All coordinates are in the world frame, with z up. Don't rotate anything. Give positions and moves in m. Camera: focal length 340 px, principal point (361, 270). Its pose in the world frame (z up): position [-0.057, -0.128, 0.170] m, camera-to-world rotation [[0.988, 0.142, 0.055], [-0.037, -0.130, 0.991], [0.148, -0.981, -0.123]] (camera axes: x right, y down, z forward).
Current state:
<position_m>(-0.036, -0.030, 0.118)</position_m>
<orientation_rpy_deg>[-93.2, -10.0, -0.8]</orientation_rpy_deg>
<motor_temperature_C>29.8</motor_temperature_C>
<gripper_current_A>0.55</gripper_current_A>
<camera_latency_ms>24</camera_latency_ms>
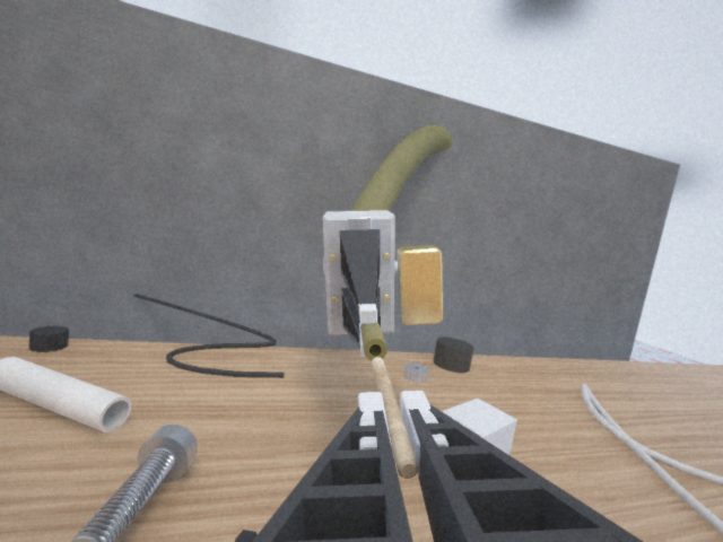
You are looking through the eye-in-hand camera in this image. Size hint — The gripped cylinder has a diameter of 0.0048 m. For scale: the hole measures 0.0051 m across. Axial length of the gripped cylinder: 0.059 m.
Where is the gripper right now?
(-0.036, -0.030, 0.118)

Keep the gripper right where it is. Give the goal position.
(-0.036, -0.030, 0.118)
